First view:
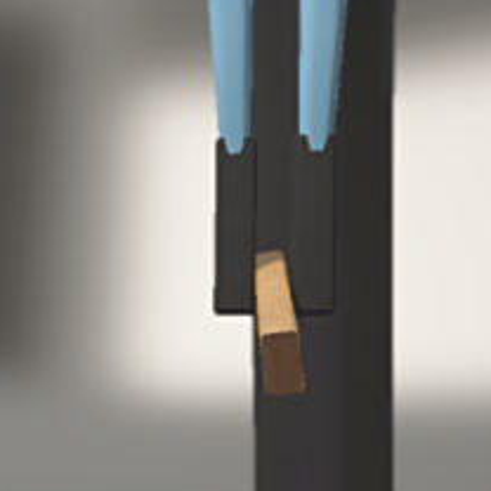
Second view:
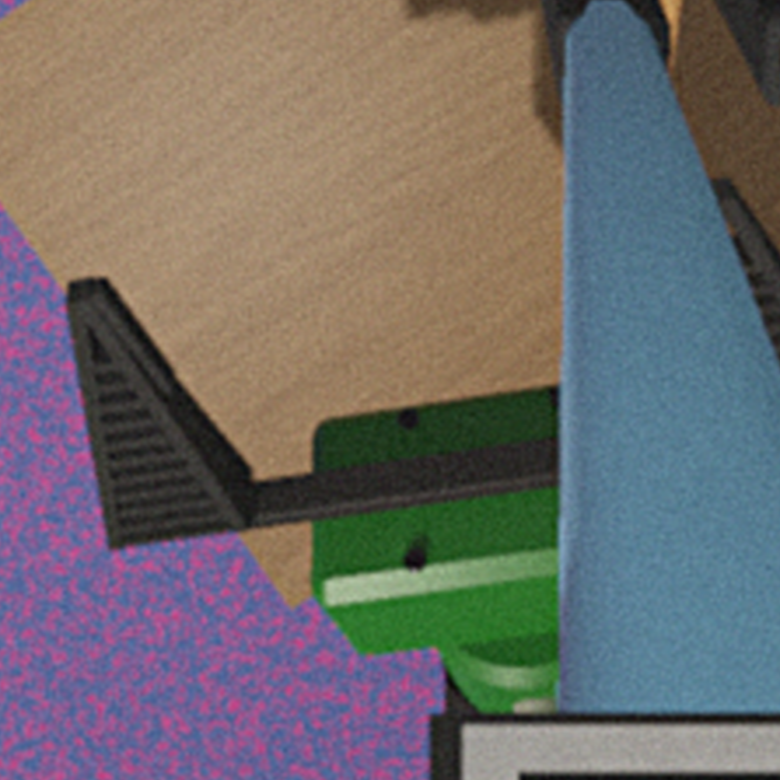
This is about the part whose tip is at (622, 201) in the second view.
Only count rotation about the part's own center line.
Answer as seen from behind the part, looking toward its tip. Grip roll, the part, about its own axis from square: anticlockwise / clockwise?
Clockwise
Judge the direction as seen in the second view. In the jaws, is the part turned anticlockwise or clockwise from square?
Clockwise
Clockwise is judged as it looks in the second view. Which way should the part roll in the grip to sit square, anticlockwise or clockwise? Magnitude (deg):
Anticlockwise, 8°
